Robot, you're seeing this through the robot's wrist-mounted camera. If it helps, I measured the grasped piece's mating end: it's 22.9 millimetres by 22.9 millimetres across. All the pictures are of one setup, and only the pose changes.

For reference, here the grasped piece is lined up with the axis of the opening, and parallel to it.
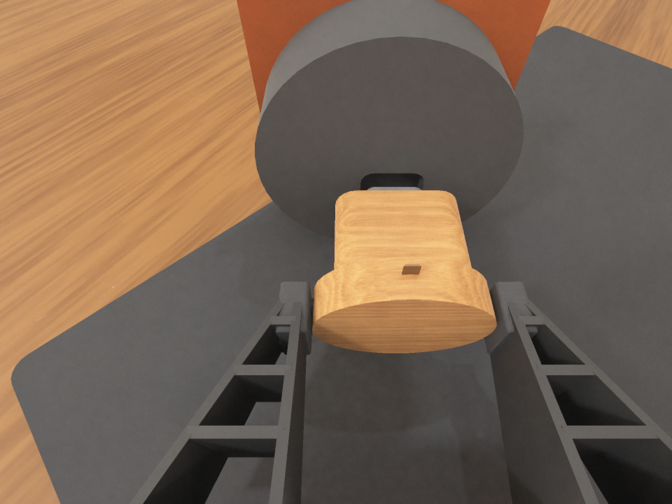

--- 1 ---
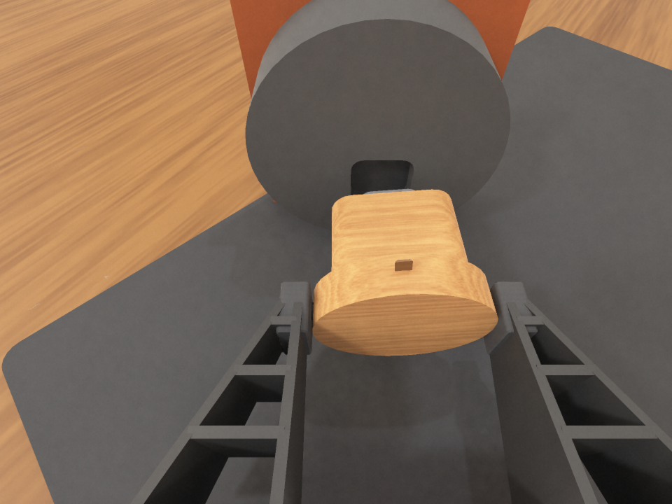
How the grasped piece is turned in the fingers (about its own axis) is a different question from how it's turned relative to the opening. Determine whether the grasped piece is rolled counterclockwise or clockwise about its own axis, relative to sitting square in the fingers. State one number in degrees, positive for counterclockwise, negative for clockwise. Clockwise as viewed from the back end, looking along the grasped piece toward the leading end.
5
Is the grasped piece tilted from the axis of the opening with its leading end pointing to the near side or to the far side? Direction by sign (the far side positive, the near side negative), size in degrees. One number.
2
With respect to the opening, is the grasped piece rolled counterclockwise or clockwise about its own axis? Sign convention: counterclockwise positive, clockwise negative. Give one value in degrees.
5
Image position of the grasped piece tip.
(388, 210)
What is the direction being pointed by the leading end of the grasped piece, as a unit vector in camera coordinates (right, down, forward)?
[-0.01, -0.79, 0.62]

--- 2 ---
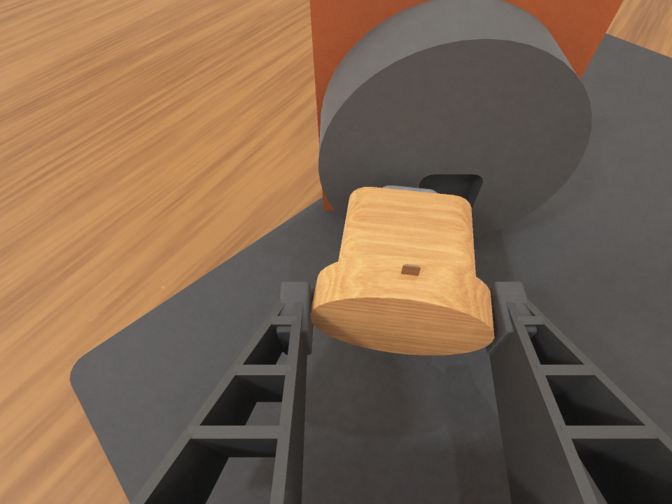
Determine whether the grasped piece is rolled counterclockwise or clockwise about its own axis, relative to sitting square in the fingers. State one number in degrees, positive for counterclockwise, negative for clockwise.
0
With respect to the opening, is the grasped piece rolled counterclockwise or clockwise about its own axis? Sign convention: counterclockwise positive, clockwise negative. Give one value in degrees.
0
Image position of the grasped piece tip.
(406, 206)
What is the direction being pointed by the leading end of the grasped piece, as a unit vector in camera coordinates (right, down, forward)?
[0.14, -0.82, 0.56]

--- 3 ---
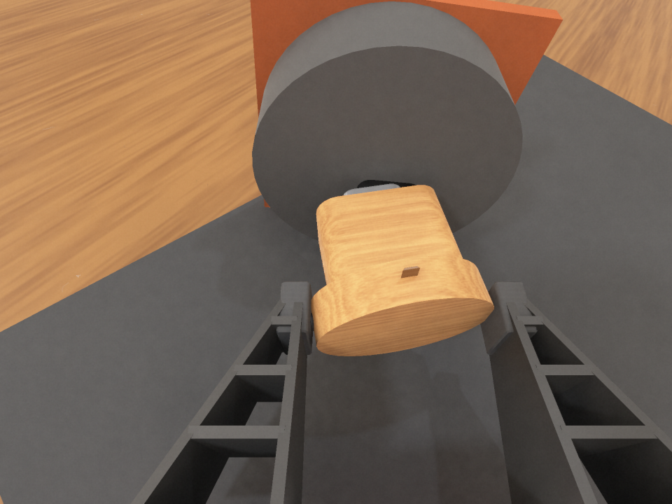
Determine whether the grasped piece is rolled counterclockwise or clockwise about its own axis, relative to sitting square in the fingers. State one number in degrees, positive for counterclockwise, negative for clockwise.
0
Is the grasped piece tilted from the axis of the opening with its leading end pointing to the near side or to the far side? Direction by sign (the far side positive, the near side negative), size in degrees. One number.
-3
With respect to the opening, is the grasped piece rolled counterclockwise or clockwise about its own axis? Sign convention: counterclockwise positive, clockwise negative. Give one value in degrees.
7
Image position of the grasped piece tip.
(370, 205)
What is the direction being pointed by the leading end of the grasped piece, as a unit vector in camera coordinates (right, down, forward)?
[-0.18, -0.83, 0.53]

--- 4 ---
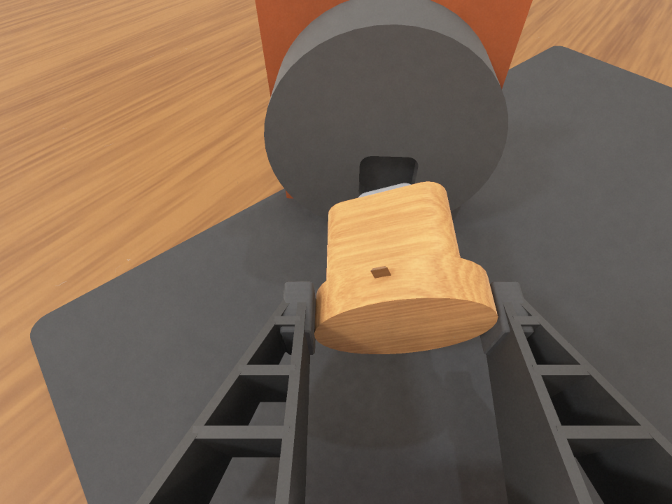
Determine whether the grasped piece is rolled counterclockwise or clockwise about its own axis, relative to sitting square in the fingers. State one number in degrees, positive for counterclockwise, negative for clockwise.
20
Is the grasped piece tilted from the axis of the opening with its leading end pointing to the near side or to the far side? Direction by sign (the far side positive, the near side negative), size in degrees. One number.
-4
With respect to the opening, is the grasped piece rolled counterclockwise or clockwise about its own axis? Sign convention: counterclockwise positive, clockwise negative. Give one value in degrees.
20
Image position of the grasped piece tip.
(390, 206)
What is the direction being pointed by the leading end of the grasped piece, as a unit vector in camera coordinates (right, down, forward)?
[0.00, -0.82, 0.57]

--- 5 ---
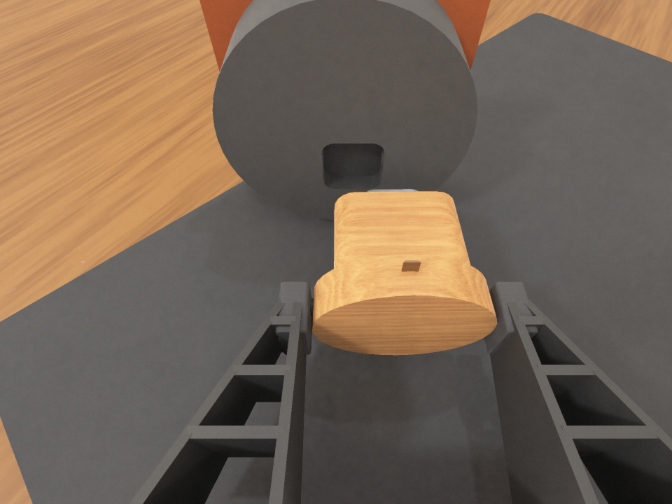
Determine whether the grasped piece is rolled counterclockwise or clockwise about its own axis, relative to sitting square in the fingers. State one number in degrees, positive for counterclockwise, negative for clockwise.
0
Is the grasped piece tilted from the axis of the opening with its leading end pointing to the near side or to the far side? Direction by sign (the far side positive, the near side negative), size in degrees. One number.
2
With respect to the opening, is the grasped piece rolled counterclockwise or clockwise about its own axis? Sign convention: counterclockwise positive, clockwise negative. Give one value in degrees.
0
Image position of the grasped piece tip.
(389, 209)
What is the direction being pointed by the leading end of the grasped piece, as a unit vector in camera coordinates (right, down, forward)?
[-0.01, -0.79, 0.61]

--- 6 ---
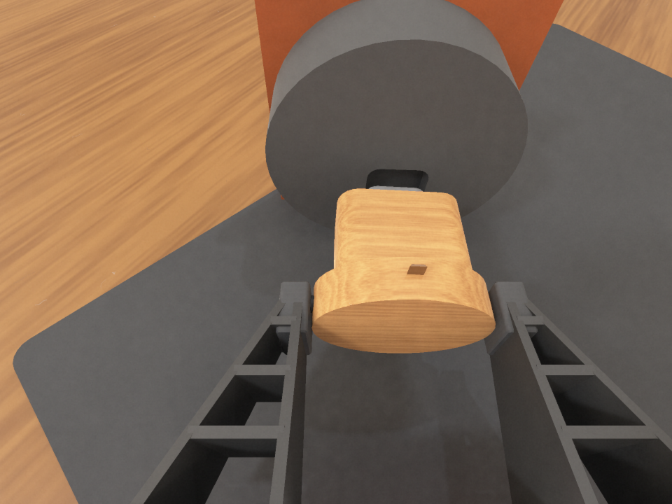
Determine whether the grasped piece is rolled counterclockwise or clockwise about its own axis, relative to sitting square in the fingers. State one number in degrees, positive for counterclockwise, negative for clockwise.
-4
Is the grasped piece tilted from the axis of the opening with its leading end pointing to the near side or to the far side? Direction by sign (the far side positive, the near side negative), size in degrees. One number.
2
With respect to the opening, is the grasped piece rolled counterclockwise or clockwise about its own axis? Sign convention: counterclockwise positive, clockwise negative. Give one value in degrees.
-1
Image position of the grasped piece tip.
(391, 206)
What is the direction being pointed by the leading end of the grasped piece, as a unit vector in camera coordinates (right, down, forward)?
[0.00, -0.82, 0.57]

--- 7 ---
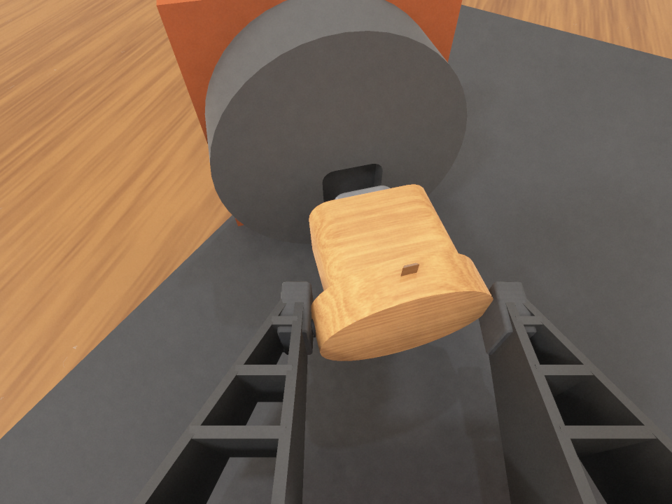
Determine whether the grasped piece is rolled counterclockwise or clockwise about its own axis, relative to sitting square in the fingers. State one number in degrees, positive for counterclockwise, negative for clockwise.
0
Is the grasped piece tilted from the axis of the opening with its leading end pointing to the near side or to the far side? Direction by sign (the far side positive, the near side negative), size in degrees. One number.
0
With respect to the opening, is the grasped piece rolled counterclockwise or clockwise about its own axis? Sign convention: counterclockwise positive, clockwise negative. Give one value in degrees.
0
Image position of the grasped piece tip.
(361, 208)
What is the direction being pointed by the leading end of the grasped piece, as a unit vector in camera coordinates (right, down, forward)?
[-0.26, -0.79, 0.55]
